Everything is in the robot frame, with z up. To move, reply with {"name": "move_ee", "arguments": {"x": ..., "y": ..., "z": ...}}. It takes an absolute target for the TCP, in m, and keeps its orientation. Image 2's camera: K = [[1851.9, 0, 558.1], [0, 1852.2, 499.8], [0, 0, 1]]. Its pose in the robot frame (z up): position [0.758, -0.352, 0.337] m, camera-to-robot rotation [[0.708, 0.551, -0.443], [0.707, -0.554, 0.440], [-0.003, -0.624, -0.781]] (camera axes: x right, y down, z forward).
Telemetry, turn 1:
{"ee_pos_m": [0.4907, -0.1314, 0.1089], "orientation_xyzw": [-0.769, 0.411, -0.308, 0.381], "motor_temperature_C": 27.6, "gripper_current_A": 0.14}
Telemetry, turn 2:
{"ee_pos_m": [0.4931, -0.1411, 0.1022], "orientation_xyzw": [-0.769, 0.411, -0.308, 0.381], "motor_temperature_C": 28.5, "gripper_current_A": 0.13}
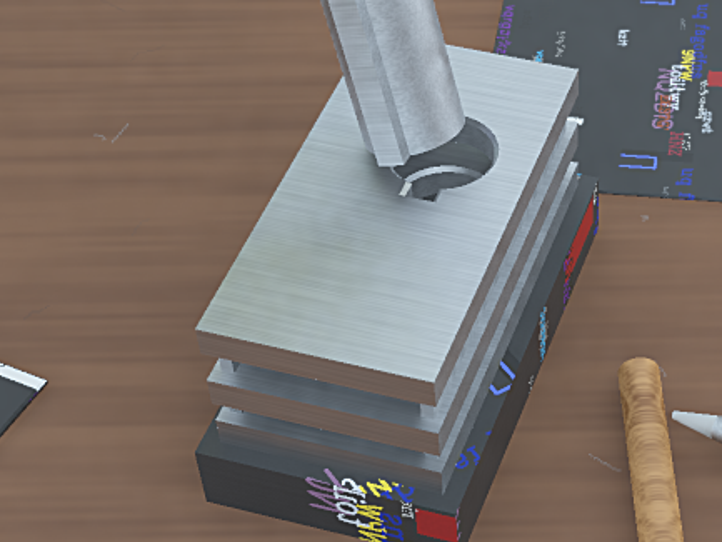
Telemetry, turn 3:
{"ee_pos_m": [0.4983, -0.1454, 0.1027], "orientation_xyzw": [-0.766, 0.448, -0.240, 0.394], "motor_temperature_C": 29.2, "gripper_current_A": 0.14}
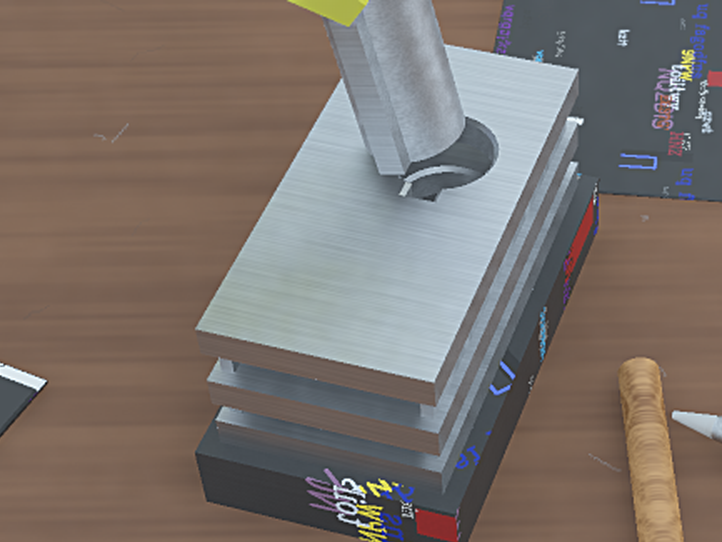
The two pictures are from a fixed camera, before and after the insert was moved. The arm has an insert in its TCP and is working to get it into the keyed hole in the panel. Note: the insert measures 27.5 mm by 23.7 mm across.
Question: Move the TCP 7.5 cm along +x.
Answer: {"name": "move_ee", "arguments": {"x": 0.5733, "y": -0.1454, "z": 0.1027}}
